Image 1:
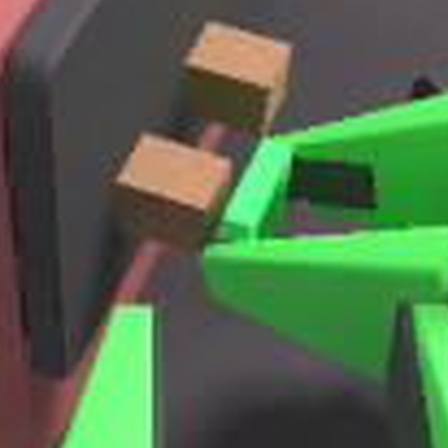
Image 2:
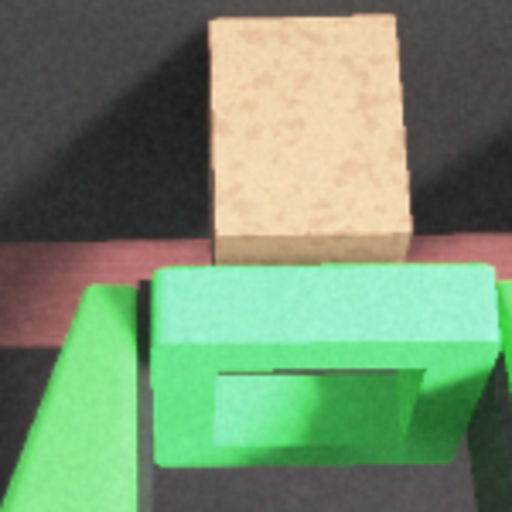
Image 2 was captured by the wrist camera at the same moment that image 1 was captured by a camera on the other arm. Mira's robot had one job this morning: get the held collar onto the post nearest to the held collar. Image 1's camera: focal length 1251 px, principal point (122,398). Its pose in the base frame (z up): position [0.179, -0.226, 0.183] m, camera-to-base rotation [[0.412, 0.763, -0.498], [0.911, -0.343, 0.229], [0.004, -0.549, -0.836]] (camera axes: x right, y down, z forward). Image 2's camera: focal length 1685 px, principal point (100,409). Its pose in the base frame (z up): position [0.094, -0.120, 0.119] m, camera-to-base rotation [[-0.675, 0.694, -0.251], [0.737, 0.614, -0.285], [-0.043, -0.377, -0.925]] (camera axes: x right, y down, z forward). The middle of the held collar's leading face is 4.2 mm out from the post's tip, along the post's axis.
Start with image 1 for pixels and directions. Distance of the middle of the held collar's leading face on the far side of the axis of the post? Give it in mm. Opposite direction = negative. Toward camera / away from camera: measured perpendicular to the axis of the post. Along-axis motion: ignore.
0
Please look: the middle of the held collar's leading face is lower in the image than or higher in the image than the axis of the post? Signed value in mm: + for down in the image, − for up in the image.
0
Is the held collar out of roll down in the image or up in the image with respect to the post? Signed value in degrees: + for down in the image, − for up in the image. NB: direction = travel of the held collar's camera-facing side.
0
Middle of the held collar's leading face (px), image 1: (238,217)
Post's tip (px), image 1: (216,209)
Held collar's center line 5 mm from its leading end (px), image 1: (265,225)
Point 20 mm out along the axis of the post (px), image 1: (324,243)
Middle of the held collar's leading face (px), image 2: (310,335)
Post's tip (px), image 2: (306,278)
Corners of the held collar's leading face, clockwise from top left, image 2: (150,265), (496,261), (446,395), (155,398)
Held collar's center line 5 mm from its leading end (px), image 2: (313,404)
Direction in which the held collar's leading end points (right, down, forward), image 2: [0.01, -0.92, 0.38]
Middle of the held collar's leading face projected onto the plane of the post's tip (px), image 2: (307,279)
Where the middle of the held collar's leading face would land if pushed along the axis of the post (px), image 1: (216,209)
